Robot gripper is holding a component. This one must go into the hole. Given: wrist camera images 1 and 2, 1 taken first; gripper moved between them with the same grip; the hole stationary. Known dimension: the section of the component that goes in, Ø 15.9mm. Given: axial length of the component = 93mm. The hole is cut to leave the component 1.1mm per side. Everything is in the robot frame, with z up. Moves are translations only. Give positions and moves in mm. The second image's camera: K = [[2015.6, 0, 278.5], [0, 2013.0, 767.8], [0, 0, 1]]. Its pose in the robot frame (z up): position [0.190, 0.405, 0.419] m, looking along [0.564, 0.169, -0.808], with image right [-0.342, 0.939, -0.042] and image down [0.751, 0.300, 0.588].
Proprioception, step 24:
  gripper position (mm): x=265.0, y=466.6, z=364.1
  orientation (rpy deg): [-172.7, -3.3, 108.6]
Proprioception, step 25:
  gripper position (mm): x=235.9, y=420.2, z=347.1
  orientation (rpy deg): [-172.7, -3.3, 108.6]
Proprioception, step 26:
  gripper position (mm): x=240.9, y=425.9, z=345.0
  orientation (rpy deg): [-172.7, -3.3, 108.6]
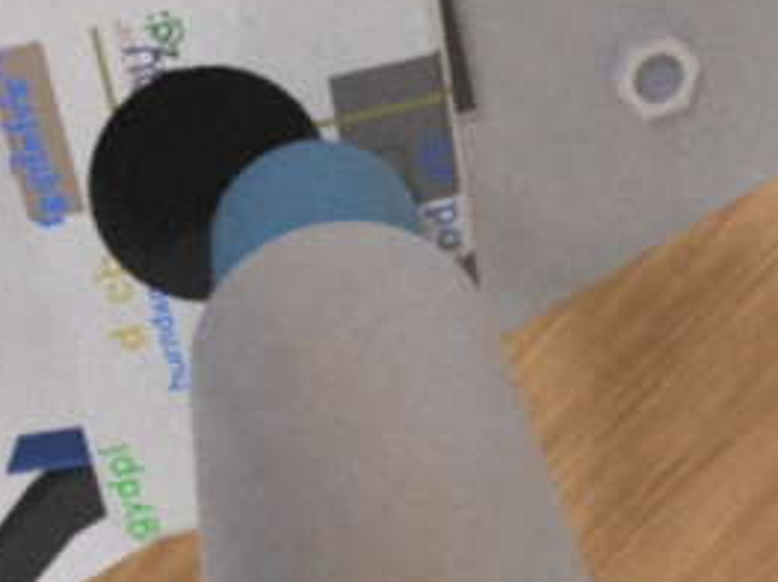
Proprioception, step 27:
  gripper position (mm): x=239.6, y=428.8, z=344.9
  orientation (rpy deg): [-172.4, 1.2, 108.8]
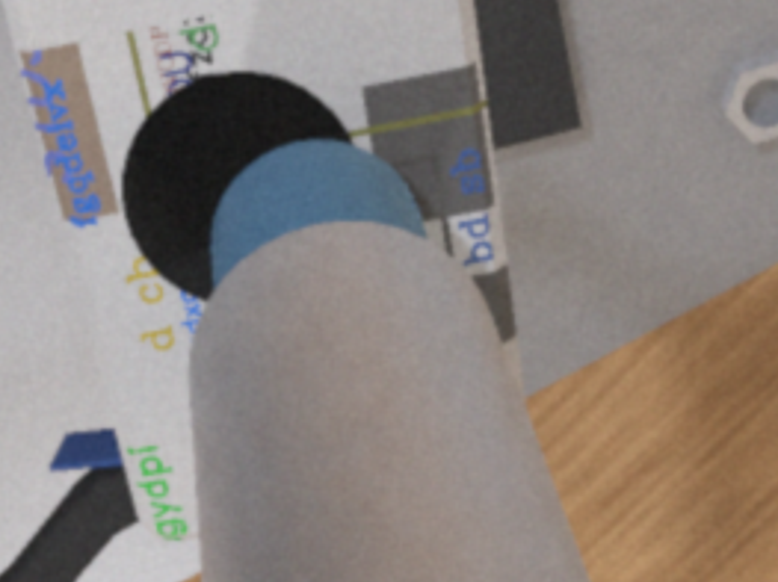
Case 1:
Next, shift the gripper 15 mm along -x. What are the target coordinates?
x=224.6, y=428.8, z=344.9

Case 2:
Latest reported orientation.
[-172.4, 1.2, 108.8]

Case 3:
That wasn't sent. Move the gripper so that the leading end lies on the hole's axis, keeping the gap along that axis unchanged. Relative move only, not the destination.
x=-1.2, y=-6.2, z=0.3

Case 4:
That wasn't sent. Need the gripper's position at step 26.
x=240.9, y=425.9, z=345.0
